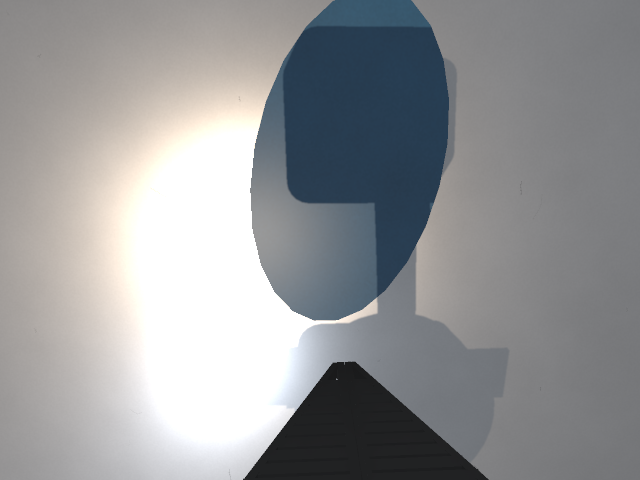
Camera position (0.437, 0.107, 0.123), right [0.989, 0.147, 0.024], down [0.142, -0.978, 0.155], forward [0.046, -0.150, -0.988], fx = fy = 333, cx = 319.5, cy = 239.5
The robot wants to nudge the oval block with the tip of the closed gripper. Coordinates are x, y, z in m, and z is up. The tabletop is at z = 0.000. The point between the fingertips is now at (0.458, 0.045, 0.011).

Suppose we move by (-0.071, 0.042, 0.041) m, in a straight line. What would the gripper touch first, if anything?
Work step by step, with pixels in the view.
Path of the gripper's tip: (343, 367) to (70, 249)
Height above the table: 0.011 m to 0.051 m
Nothing is in the way.
Answer: Nothing

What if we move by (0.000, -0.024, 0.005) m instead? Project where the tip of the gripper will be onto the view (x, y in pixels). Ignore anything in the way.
(334, 434)
